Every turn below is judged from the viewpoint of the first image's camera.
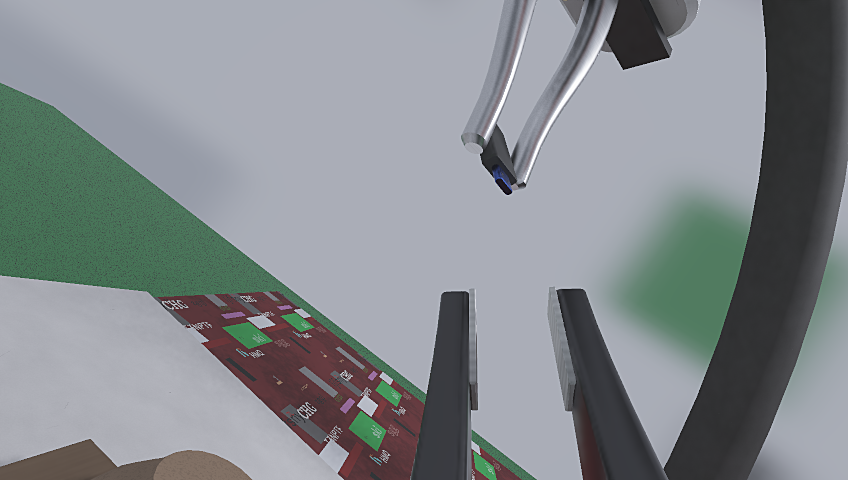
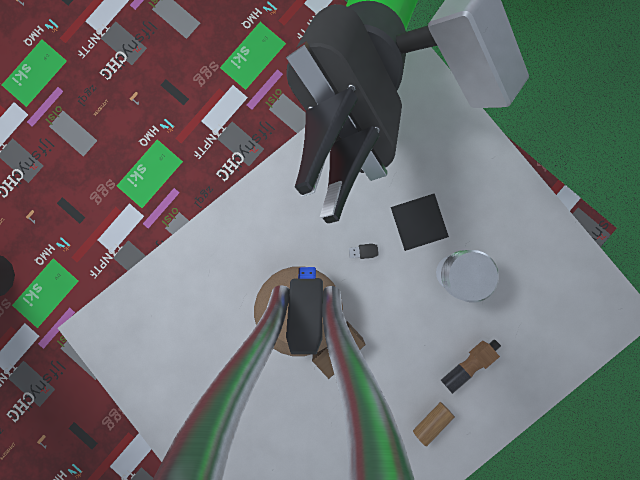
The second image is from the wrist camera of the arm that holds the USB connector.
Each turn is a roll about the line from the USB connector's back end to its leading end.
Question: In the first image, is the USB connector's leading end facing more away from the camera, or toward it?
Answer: Toward
